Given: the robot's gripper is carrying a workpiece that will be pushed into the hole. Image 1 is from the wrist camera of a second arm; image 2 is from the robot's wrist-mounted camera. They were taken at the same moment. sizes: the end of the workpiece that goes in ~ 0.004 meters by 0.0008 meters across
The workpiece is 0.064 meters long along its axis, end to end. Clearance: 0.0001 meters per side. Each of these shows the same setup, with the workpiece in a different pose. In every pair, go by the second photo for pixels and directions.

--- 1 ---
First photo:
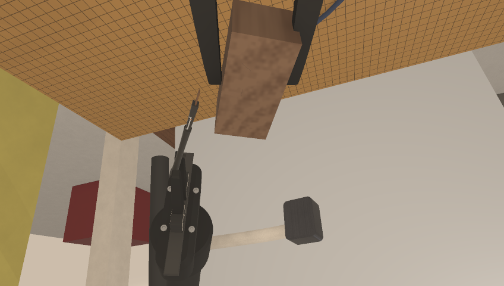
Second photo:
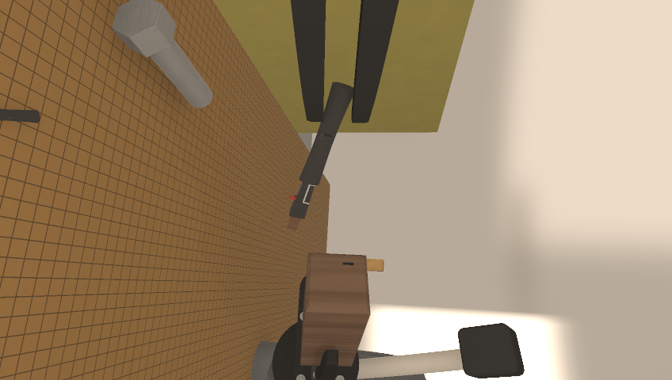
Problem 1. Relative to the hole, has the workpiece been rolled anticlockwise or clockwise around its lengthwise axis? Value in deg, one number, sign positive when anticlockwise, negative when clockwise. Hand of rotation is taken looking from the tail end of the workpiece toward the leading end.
1

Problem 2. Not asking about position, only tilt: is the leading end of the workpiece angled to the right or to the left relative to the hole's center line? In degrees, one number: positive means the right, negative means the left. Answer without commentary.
-12

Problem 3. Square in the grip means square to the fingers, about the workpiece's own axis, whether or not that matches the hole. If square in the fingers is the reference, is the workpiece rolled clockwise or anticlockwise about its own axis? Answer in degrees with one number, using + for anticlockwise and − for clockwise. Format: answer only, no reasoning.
3

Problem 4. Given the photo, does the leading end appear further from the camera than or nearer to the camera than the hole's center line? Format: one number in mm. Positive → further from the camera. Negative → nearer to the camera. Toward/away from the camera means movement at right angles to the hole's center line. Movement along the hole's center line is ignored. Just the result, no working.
12.8
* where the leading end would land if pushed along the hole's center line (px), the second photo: [291, 230]

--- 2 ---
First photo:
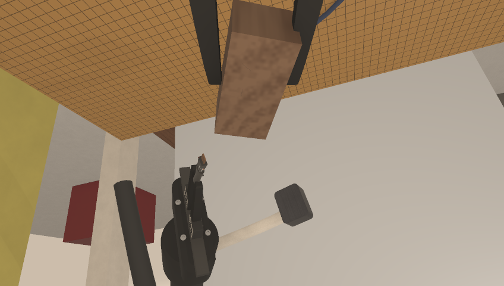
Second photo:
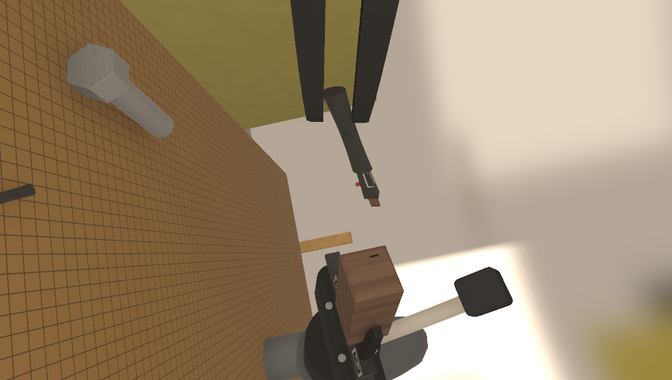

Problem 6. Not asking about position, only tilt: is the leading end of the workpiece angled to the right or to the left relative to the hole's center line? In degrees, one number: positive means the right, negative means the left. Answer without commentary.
18

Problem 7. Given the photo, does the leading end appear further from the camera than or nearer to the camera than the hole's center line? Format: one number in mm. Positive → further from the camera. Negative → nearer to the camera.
7.1
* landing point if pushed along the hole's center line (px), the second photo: [369, 242]

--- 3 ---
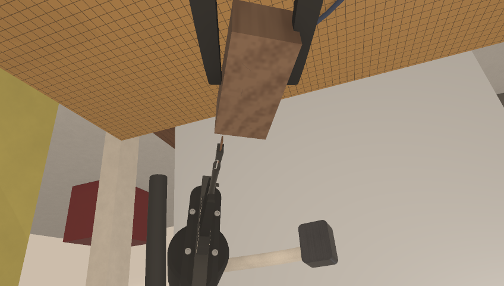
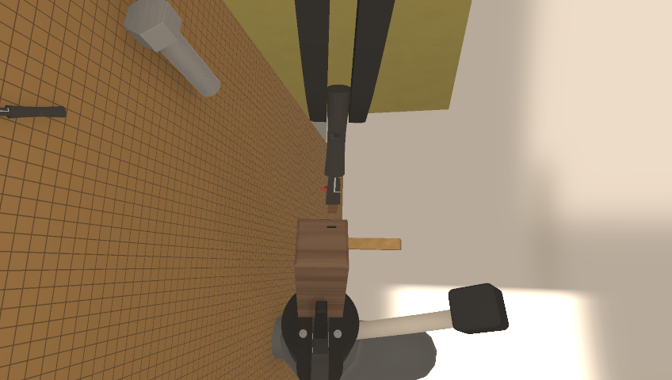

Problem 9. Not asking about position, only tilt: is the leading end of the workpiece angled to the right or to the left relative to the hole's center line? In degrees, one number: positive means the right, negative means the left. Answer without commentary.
0

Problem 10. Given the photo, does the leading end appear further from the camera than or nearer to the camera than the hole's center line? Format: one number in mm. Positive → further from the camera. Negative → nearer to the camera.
0.0
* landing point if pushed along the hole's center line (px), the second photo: [331, 227]

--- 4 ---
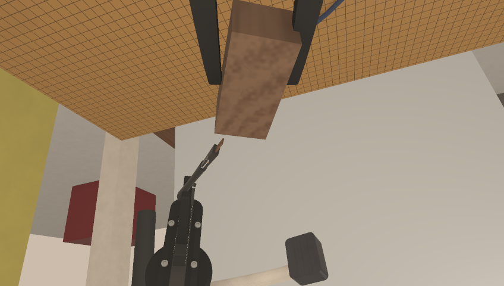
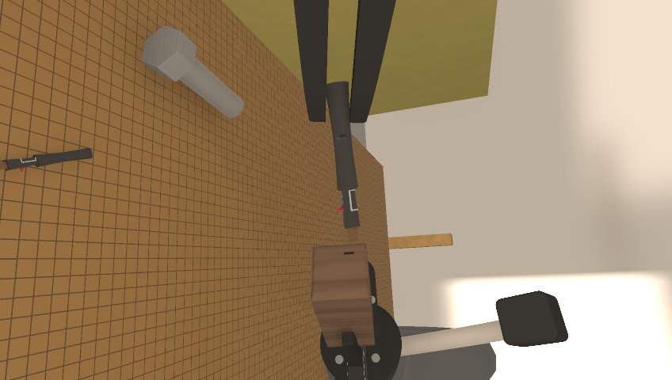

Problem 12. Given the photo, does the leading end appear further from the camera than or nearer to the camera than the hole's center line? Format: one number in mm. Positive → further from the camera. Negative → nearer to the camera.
-0.5
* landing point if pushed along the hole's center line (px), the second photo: [355, 253]

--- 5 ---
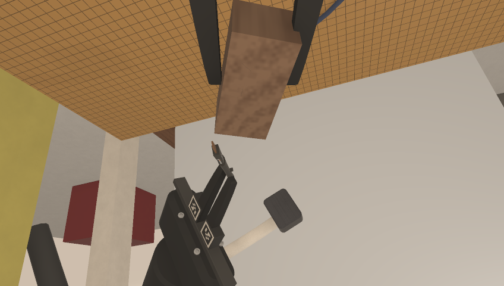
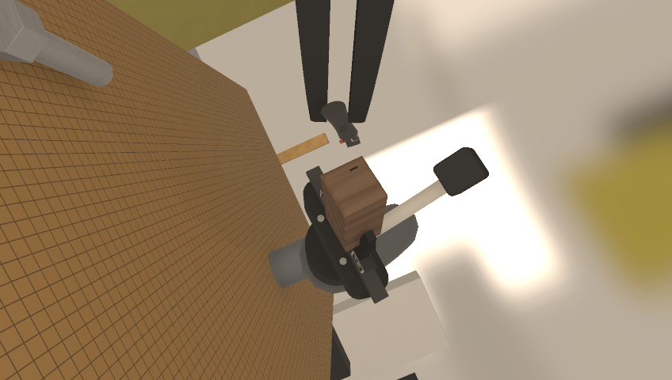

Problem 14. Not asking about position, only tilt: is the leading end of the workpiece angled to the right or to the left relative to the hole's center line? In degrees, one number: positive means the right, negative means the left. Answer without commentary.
6

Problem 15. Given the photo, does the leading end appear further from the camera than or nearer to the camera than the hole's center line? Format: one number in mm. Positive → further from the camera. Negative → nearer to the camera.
5.7
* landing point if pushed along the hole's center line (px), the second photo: [354, 158]
